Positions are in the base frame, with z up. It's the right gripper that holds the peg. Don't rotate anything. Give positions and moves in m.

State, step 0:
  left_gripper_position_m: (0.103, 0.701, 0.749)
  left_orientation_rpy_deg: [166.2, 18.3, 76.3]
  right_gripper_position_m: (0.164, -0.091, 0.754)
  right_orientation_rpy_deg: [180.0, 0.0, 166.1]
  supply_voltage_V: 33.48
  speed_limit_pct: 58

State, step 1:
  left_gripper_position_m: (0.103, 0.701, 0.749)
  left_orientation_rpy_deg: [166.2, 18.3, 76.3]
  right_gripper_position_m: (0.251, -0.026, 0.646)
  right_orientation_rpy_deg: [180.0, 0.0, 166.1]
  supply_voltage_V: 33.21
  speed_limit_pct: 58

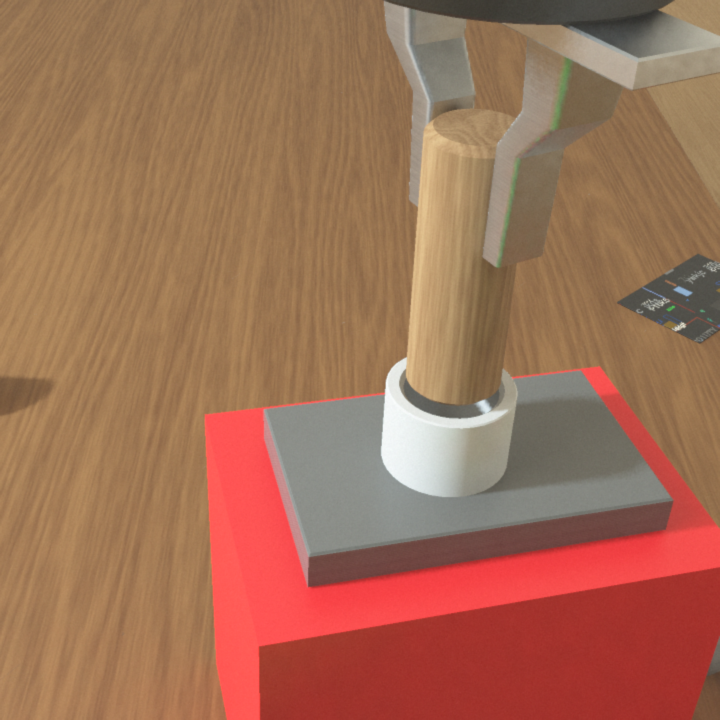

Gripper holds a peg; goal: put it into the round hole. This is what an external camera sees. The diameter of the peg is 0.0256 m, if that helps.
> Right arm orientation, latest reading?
[180.0, 0.0, 166.1]

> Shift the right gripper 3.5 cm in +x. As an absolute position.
(0.286, -0.026, 0.646)
